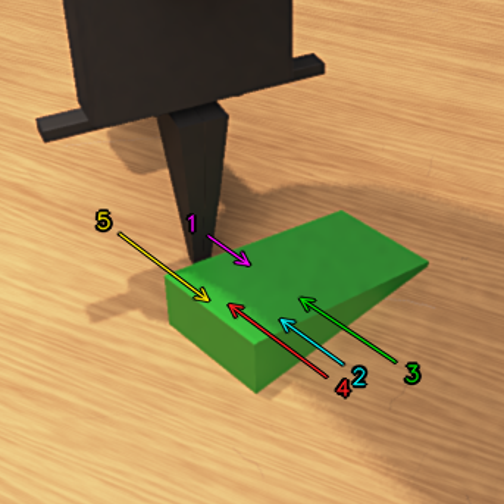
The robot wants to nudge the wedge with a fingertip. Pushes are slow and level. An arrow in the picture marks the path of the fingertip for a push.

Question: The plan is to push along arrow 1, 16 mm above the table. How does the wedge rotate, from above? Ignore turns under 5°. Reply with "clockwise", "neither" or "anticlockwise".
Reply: neither
